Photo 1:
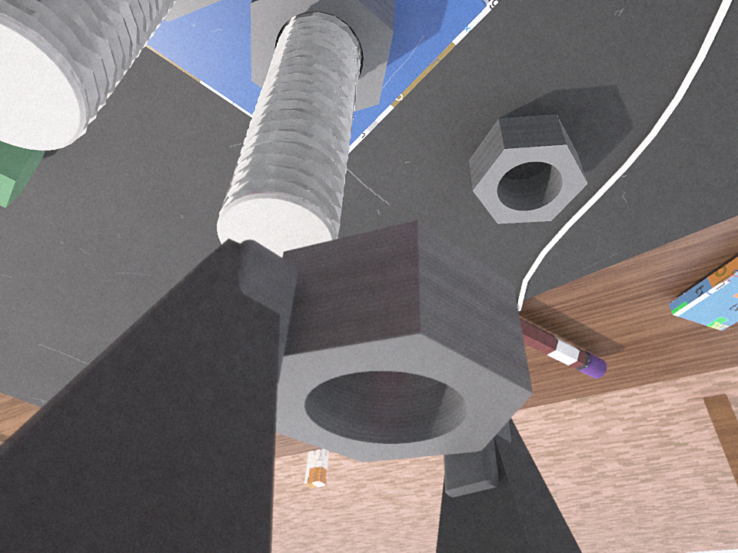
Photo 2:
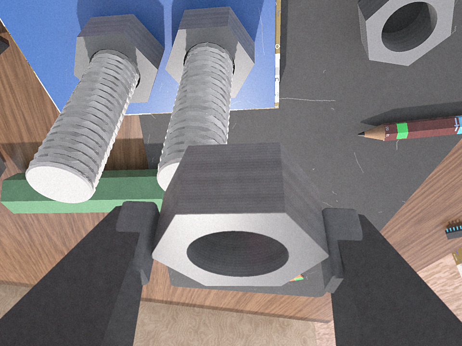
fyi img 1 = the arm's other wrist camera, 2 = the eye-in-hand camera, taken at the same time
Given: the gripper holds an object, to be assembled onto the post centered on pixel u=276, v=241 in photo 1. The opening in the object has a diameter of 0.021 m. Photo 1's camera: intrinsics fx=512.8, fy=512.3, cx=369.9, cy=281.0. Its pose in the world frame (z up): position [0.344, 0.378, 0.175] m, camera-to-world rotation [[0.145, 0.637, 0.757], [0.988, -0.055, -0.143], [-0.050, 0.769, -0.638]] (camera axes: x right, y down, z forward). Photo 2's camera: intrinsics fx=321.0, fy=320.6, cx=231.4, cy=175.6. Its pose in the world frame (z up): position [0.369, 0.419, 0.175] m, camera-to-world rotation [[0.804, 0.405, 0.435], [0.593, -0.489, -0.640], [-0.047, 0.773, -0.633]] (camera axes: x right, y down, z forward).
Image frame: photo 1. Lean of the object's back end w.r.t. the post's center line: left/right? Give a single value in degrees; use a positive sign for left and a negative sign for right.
0
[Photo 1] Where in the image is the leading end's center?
(388, 306)
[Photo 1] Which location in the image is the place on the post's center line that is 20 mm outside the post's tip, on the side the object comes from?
(252, 346)
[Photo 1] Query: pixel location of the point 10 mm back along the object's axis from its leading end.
(386, 364)
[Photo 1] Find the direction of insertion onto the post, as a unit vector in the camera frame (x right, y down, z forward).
[0.05, -0.77, 0.64]
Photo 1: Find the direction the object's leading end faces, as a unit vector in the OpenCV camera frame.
[0.04, -0.77, 0.64]
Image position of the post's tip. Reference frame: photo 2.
(189, 183)
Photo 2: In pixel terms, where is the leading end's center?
(239, 190)
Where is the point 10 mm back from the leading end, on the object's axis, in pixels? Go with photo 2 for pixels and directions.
(238, 227)
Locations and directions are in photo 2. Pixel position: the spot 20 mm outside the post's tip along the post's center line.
(179, 246)
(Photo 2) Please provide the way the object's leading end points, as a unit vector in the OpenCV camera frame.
[0.04, -0.77, 0.64]
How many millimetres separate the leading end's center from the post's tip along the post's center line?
11 mm
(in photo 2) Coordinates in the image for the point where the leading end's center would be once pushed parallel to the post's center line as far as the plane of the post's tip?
(240, 158)
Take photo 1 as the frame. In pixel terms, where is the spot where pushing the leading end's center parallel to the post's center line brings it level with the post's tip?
(389, 255)
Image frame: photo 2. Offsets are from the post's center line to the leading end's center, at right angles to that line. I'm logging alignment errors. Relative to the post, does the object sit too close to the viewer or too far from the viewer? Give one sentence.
It sits too close to the viewer.
